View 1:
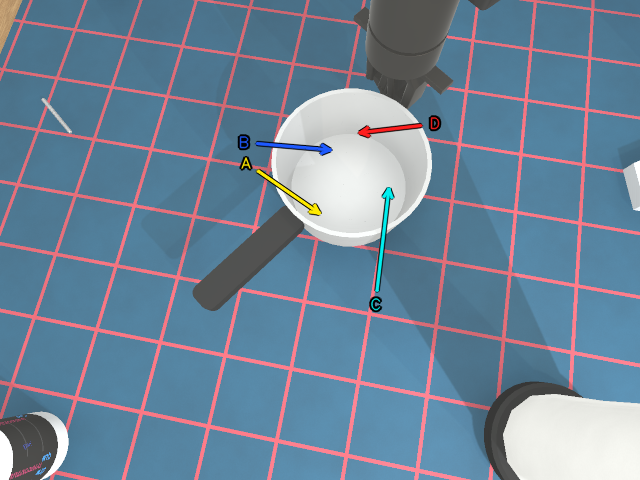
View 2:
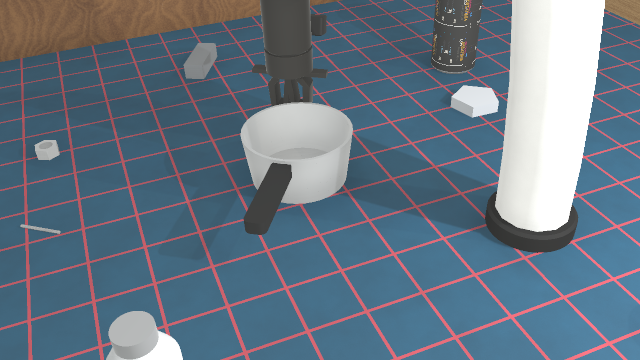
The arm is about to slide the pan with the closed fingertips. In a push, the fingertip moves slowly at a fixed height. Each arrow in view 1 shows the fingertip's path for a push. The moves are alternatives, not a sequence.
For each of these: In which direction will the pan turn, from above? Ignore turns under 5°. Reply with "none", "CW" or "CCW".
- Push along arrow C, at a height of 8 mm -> CCW
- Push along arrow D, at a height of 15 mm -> CCW
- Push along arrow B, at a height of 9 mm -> CW
